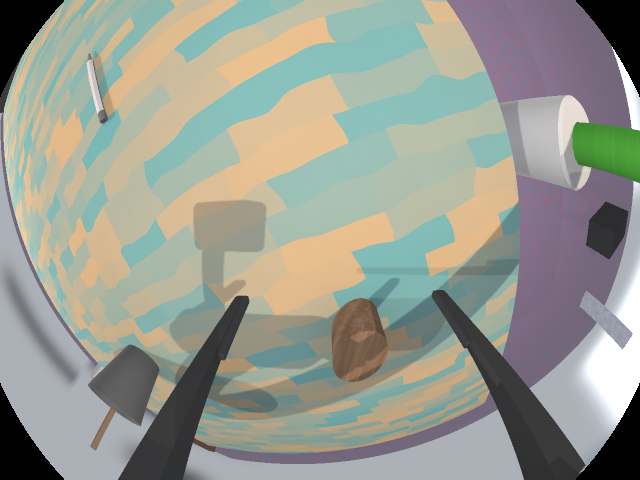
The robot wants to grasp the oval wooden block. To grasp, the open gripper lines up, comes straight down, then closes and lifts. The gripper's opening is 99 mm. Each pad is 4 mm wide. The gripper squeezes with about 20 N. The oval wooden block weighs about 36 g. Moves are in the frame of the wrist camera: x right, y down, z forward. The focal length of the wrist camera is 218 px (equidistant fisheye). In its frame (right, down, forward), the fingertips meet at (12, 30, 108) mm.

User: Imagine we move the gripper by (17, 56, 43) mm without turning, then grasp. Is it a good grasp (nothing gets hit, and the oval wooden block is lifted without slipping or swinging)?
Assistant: Yes
